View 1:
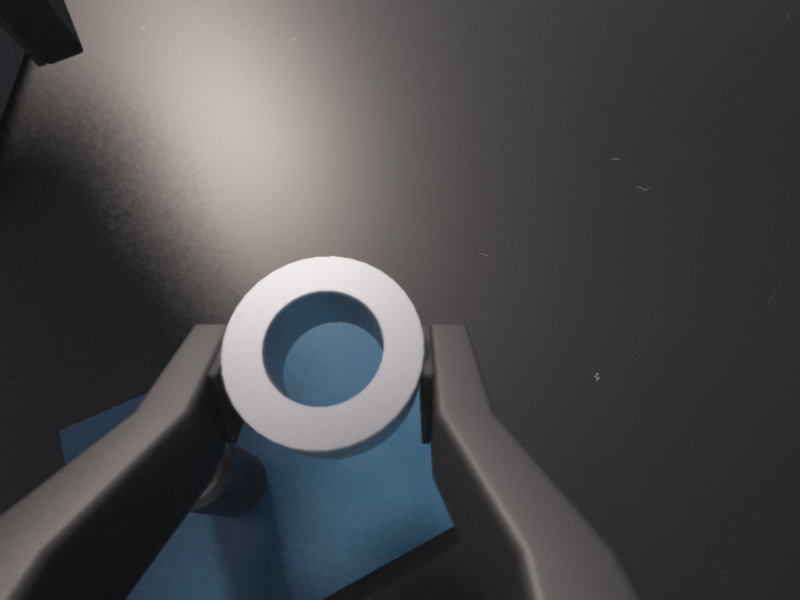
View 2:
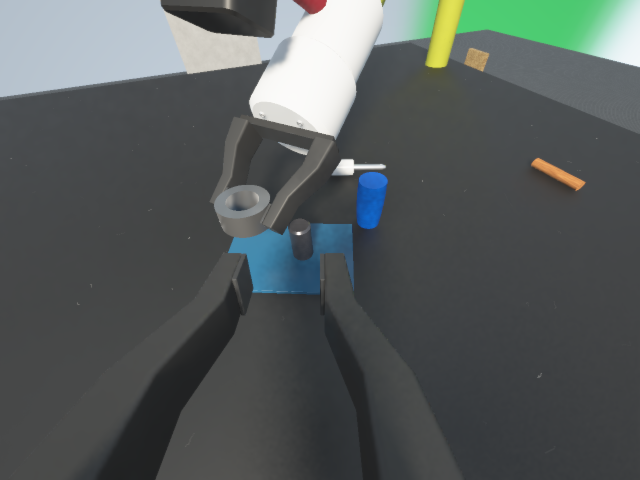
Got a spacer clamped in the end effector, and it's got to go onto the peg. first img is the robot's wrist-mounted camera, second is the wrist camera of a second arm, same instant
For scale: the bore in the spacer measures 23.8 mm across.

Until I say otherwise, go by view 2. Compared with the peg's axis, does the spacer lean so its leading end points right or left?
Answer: Left
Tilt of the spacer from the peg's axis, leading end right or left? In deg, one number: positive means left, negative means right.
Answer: 2.8
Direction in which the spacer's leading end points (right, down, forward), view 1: [0.00, 0.39, 0.92]
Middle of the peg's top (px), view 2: (299, 225)
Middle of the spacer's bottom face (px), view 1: (334, 370)
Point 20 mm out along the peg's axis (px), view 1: (150, 453)
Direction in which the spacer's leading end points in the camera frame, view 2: [0.01, 0.69, 0.72]
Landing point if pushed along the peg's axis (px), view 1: (338, 381)
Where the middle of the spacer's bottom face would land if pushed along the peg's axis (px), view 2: (250, 227)
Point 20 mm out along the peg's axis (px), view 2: (296, 206)
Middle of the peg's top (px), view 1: (189, 467)
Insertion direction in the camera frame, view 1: [-0.01, 0.44, 0.90]
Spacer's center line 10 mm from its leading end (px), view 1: (329, 358)
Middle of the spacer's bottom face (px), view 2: (248, 220)
